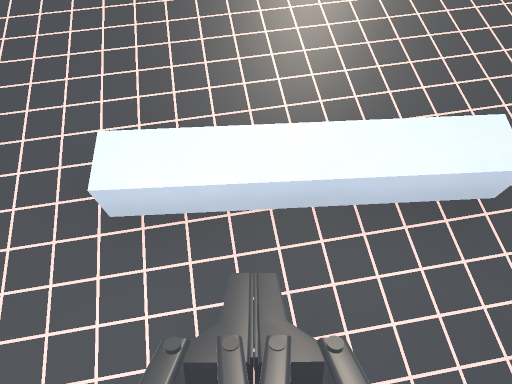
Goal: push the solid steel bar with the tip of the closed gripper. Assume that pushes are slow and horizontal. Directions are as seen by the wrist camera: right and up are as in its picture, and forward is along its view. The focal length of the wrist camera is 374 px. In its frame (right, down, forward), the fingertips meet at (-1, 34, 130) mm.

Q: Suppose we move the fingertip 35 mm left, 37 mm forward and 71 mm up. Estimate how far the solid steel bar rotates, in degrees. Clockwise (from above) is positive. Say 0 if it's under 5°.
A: 26

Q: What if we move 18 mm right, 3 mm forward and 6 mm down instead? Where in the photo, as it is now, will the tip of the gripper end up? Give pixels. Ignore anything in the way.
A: (304, 302)

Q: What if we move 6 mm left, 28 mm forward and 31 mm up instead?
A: (239, 199)
